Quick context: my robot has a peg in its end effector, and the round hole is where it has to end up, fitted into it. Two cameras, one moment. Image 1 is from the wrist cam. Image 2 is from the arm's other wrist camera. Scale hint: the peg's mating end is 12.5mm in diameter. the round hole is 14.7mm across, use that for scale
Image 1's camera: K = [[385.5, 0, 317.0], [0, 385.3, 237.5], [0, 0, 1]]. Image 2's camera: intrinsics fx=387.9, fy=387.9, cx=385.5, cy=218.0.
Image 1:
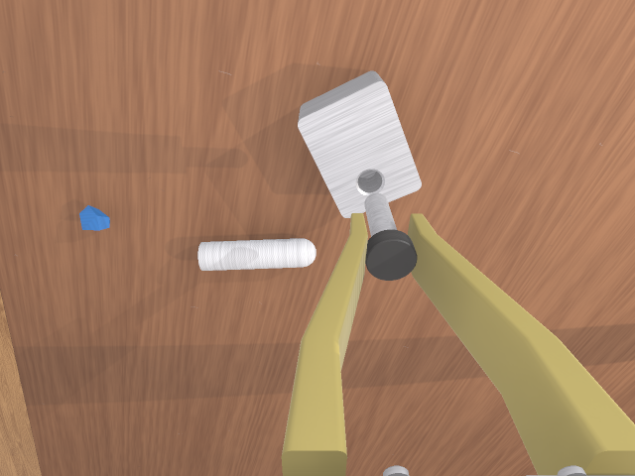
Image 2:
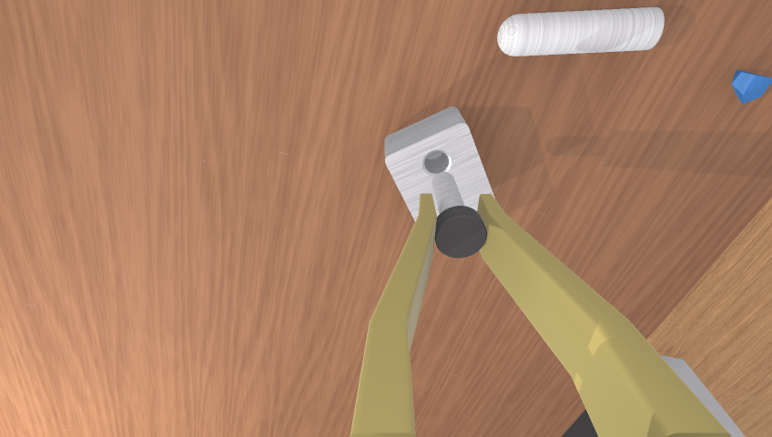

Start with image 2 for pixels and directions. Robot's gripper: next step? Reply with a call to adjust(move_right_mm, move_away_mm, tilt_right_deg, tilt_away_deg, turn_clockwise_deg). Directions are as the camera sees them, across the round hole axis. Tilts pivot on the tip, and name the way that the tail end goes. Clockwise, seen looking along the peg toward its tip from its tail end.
adjust(-0.2, 0.3, 0, 0, 0)
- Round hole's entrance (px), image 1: (370, 182)
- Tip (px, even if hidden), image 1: (375, 202)
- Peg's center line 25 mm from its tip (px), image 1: (381, 225)
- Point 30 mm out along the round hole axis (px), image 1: (376, 205)
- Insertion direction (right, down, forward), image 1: [0.00, -0.53, 0.85]
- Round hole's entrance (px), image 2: (436, 163)
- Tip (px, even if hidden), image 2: (442, 181)
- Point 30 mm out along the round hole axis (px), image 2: (443, 186)
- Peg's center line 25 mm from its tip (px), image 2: (450, 203)
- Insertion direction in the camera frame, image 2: [-0.01, -0.52, 0.85]
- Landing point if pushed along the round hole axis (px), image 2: (437, 162)
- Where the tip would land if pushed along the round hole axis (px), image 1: (370, 183)
